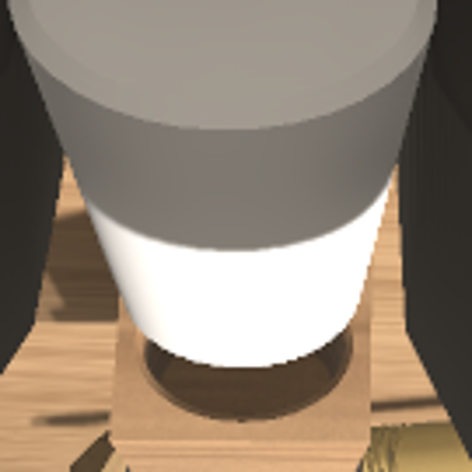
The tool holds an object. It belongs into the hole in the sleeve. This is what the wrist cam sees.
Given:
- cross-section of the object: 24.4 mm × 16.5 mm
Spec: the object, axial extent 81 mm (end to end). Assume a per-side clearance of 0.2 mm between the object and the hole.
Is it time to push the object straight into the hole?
Yes. It's lined up and straight, so push it straight in.
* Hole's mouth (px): (244, 343)
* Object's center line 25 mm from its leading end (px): (238, 228)
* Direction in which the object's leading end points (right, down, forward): [-0.08, 0.40, 0.91]
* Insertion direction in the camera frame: [-0.08, 0.40, 0.91]
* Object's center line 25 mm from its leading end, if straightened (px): (239, 228)
